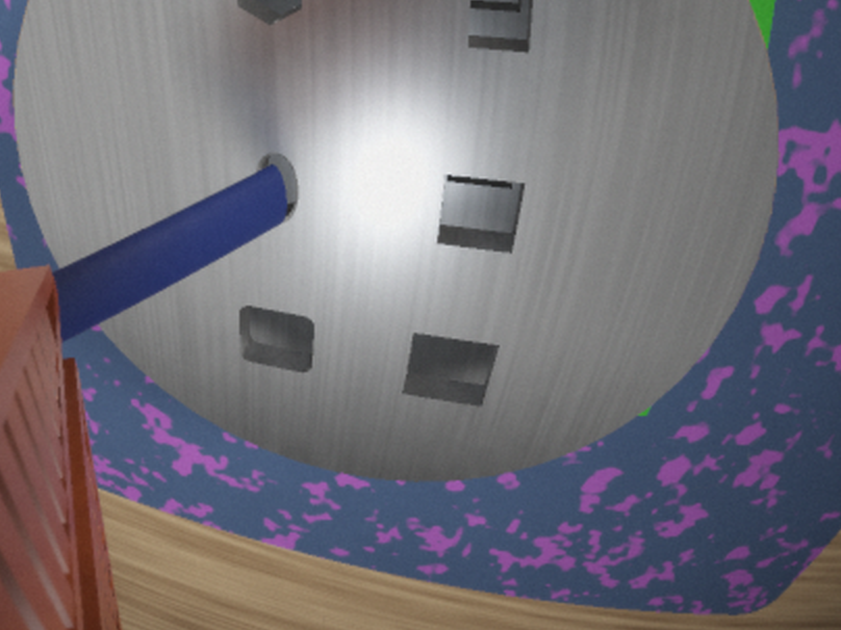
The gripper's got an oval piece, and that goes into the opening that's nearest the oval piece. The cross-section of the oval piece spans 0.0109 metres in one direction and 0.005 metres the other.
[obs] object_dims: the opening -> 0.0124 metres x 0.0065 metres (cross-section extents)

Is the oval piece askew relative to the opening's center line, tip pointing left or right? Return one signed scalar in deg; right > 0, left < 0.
+25

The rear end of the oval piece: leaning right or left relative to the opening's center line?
left

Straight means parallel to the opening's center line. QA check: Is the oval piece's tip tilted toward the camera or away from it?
The tip is tilted 14° toward the camera.

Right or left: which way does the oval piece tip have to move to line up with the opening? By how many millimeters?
left, 0.4 mm

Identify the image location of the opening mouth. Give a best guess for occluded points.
(276, 189)

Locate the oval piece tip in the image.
(275, 195)

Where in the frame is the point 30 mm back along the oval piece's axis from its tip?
(120, 277)

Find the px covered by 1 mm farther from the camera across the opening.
5.1

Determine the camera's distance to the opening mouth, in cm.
11.4 cm

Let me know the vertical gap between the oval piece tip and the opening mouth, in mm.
2.5 mm

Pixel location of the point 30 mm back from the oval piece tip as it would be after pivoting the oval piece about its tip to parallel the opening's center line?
(206, 312)

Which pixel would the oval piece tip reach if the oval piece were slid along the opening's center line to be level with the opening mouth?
(280, 187)
